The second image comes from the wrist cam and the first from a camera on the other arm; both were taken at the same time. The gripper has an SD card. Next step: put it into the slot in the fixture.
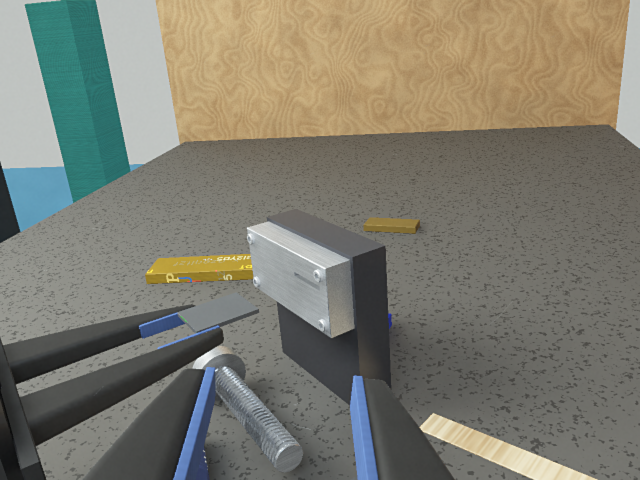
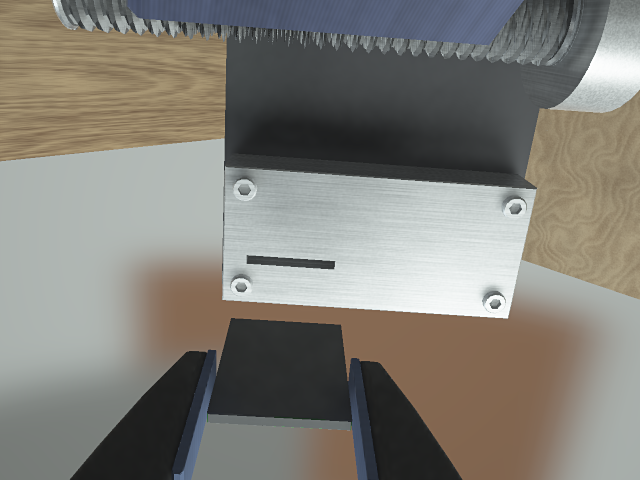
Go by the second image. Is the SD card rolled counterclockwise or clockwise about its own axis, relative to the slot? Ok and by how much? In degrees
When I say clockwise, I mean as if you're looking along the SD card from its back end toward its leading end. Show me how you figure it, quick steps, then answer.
Across its leading end, its midline runs from (231, 321) to (340, 328)
Matched to the slot, that would run from (231, 321) to (340, 328)
So it's rolled about 0°
Answer: 0°
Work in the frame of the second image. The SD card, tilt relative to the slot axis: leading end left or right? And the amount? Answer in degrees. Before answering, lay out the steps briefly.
Leading end at (285, 325)
30 mm back along its center line: (280, 414)
If it were straight, that would be at (278, 414)
The difference has a component of 1.3 px right
At about 5.94 px/mm, that's 1.3 / 5.94 = 0.2 mm
Its back end leans asin(0.2 / 30) = 0° that way
Answer: 0°
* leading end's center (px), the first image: (247, 302)
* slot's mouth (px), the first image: (306, 281)
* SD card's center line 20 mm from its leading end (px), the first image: (210, 315)
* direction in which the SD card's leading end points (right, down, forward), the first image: [0.83, -0.27, 0.48]
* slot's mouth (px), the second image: (290, 262)
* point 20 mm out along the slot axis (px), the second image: (288, 294)
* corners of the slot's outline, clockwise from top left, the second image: (246, 255), (335, 261), (334, 269), (246, 263)
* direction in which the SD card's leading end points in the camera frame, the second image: [-0.01, -0.35, 0.94]
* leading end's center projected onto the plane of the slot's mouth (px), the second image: (291, 262)
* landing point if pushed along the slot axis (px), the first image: (306, 281)
